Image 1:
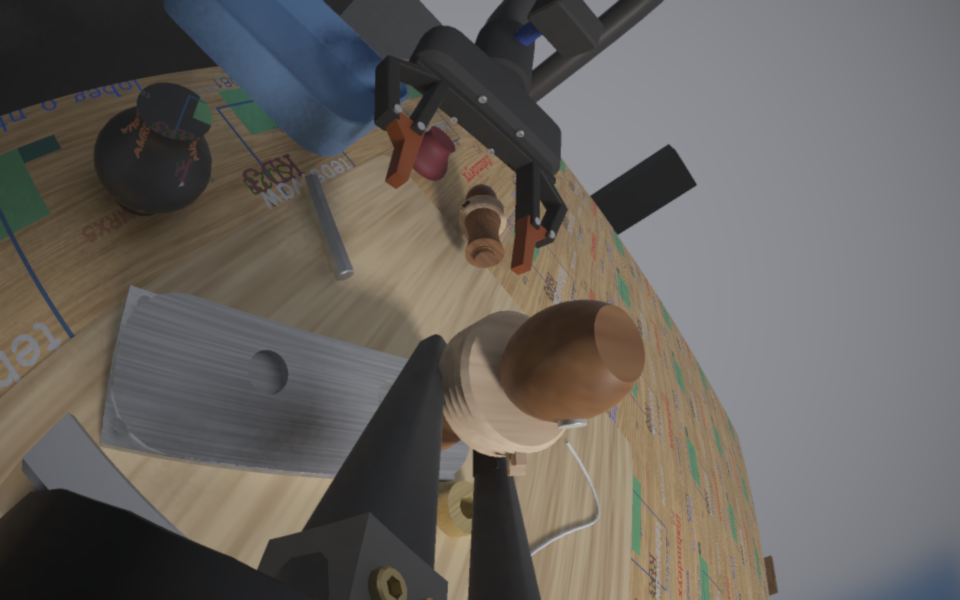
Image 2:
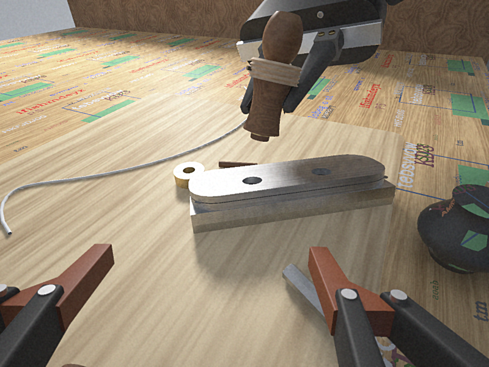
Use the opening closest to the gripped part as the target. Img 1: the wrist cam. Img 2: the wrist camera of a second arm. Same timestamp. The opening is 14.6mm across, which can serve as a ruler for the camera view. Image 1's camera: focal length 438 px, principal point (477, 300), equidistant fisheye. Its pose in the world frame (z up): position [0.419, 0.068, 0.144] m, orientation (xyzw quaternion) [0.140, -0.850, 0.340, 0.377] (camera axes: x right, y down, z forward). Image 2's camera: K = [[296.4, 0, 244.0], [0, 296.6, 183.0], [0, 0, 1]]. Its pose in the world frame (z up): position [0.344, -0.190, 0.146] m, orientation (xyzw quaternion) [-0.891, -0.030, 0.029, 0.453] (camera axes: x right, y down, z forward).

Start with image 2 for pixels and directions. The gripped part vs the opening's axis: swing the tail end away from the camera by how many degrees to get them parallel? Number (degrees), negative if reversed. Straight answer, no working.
-2.2
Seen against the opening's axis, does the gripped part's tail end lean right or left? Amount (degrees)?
right, 15.4 degrees
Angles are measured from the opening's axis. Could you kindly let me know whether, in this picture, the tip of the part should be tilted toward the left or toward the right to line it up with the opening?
The tip should be tilted toward the right.
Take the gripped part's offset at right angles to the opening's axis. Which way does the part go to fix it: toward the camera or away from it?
Toward the camera, 11.1 mm.
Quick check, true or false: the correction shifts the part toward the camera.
True
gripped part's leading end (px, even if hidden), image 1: (423, 413)
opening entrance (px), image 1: (393, 398)
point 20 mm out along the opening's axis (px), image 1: (428, 391)
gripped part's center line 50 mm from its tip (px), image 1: (522, 379)
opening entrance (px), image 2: (252, 180)
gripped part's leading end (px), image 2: (259, 139)
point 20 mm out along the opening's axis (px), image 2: (250, 153)
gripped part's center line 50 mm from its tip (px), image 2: (276, 65)
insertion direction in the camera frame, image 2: [0.06, 0.91, 0.40]
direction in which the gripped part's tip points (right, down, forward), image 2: [-0.20, 0.91, 0.36]
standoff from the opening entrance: 27.0 mm
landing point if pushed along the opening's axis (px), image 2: (260, 174)
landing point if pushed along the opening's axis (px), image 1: (374, 420)
